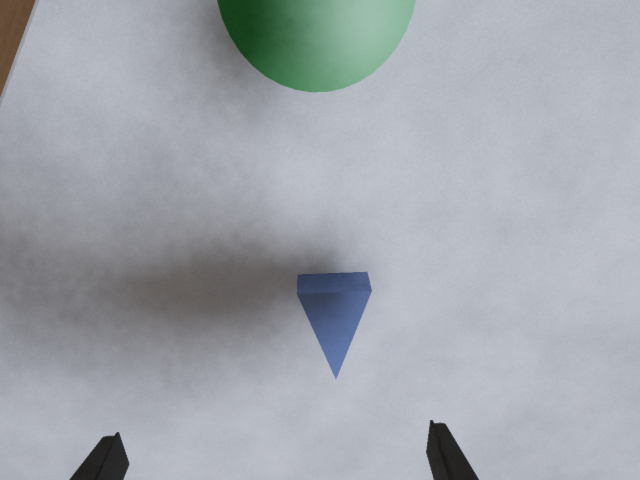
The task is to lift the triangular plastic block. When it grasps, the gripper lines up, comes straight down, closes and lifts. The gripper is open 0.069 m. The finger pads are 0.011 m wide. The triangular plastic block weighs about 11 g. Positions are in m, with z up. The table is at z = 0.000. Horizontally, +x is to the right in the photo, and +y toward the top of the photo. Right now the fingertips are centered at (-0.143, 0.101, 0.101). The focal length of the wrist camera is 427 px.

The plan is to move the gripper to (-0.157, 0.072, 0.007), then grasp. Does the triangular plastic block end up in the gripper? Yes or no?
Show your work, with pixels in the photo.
Open fingertips: (186, 310) and (337, 304)
Their height above the table: 0.007 m
Way in: a finger hits the triangular plastic block at (340, 326).
Answer: No
